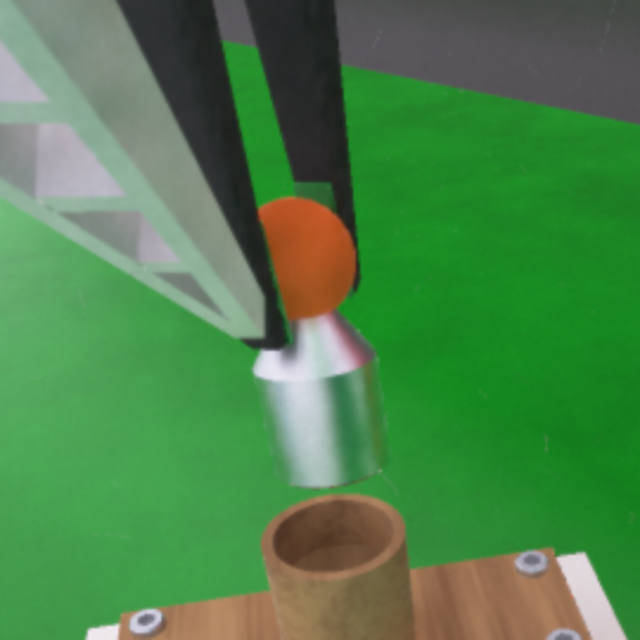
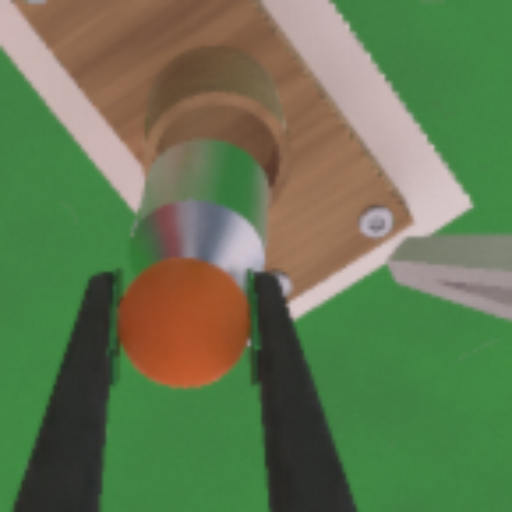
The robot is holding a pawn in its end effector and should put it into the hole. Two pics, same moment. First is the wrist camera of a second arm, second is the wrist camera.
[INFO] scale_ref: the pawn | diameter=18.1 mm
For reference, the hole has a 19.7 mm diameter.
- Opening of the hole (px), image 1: (333, 534)
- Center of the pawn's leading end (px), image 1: (334, 464)
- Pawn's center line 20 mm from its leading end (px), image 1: (310, 337)
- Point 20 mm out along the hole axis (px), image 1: (315, 426)
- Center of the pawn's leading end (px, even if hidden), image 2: (207, 191)
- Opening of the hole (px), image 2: (217, 161)
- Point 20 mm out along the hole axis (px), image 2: (221, 220)
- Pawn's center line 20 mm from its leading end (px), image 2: (193, 271)
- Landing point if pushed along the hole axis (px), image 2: (206, 156)
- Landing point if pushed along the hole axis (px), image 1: (344, 529)
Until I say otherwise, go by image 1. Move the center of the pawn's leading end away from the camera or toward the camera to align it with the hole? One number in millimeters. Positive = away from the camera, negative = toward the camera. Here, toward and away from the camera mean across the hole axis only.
-0.8
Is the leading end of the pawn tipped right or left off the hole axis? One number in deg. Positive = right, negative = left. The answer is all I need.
1.4
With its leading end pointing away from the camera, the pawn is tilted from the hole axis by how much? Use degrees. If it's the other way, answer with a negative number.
-9.1
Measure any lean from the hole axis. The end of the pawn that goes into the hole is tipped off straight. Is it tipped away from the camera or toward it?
toward
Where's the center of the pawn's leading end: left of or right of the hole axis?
Right
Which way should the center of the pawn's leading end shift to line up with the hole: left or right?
Left
